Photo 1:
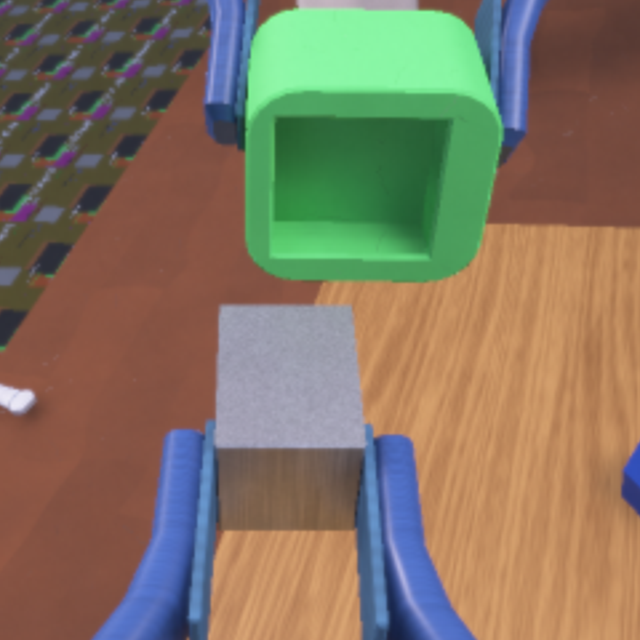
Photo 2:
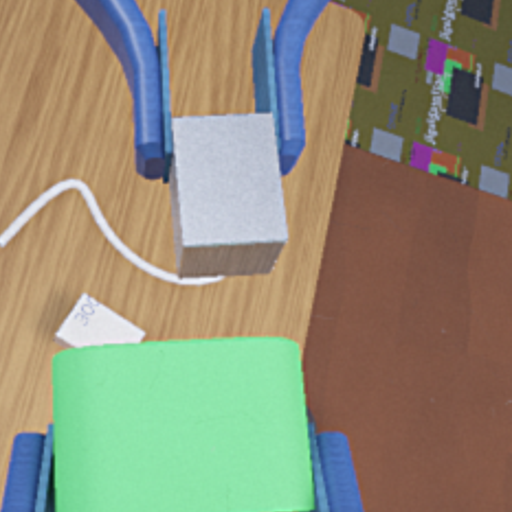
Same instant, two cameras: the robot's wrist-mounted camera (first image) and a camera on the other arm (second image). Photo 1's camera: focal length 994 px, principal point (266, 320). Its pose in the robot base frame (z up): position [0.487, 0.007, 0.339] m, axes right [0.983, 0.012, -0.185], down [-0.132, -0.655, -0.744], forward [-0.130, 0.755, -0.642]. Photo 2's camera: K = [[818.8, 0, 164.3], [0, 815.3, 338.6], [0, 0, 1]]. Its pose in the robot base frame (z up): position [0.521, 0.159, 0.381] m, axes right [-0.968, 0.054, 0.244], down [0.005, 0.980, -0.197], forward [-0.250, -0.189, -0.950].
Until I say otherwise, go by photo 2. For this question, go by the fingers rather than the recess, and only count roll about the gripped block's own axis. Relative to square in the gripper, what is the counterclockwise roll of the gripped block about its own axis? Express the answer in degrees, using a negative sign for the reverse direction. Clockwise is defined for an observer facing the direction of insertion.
0.0
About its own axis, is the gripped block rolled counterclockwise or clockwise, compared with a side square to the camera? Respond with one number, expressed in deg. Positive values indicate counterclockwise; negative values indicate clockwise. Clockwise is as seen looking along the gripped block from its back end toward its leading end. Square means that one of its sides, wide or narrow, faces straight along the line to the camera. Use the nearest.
8.9
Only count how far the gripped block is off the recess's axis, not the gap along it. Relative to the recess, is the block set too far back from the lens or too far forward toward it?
Too far back from the lens, 14.6 mm.
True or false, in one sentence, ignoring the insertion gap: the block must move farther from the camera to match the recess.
False, it must not move farther from the camera.
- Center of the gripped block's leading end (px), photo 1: (284, 349)
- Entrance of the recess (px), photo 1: (355, 192)
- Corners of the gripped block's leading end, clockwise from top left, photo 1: (219, 303), (351, 303), (342, 391), (222, 391)
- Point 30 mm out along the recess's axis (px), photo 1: (369, 323)
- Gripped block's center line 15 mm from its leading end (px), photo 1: (286, 427)
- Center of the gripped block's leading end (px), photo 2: (229, 261)
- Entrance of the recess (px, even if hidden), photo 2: (184, 362)
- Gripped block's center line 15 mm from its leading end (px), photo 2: (222, 188)
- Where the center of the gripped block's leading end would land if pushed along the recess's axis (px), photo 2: (239, 373)
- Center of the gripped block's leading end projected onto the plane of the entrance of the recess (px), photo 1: (283, 258)
